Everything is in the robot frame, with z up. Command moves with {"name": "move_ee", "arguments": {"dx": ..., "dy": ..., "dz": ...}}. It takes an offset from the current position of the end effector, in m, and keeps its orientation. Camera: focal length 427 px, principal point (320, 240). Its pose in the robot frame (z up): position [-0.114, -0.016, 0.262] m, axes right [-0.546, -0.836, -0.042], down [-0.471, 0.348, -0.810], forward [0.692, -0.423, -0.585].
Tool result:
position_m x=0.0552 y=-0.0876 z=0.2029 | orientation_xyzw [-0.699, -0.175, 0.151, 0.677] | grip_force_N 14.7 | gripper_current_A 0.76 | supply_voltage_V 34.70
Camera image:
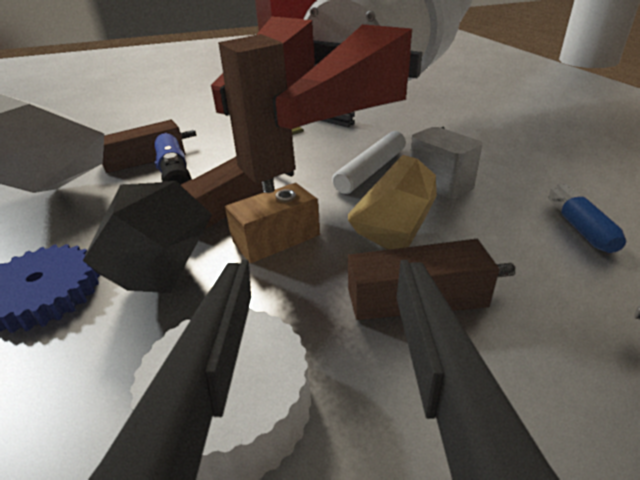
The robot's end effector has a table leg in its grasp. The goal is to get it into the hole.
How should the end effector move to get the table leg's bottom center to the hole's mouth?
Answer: {"name": "move_ee", "arguments": {"dx": -0.0046, "dy": -0.0064, "dz": -0.0021}}
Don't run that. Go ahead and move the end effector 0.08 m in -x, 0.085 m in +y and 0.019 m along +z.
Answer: {"name": "move_ee", "arguments": {"dx": -0.0800, "dy": 0.0850, "dz": 0.0190}}
